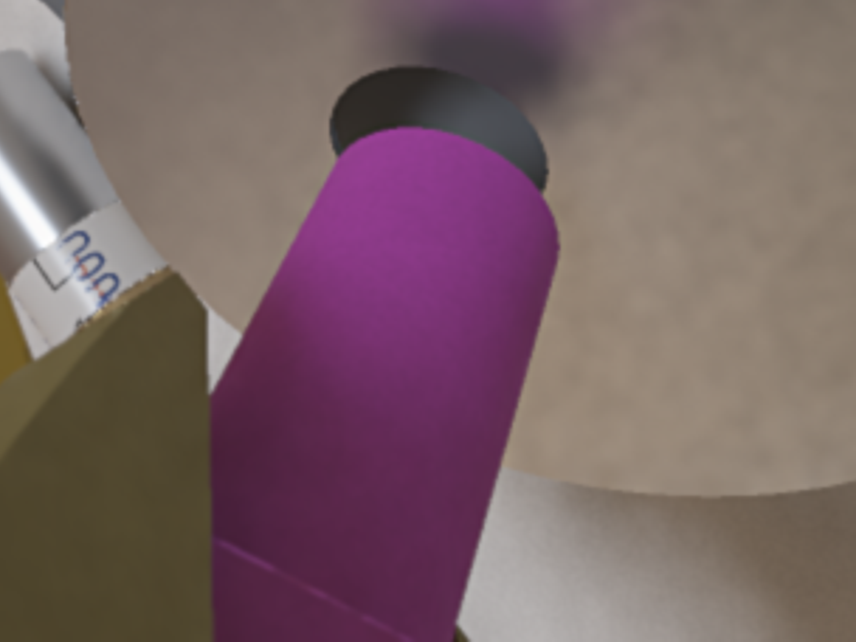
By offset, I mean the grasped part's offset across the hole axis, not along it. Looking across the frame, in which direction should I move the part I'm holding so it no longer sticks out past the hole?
To the left.
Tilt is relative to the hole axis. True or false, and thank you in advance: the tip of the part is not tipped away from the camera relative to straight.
False
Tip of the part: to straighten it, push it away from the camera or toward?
Toward
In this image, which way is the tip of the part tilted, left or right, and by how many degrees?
Right, 3 degrees
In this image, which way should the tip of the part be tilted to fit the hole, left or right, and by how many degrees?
Left, 3 degrees
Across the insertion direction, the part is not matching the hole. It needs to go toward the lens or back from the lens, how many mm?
Back from the lens, 2 mm.
